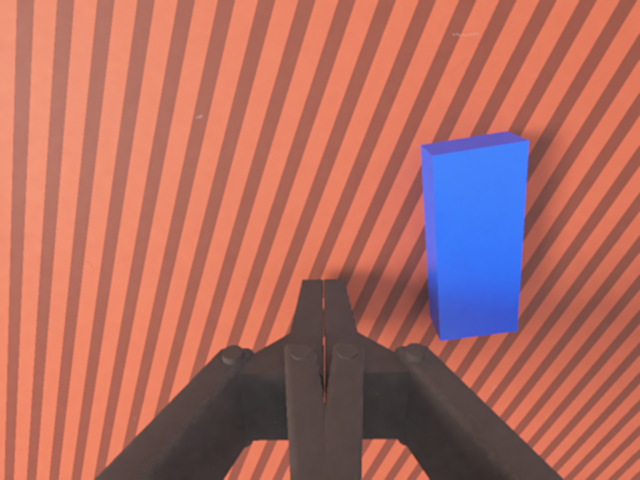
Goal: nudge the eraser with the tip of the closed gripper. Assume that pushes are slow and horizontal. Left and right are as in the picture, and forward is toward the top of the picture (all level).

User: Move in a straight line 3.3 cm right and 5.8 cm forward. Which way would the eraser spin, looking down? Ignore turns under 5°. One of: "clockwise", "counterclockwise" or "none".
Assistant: clockwise
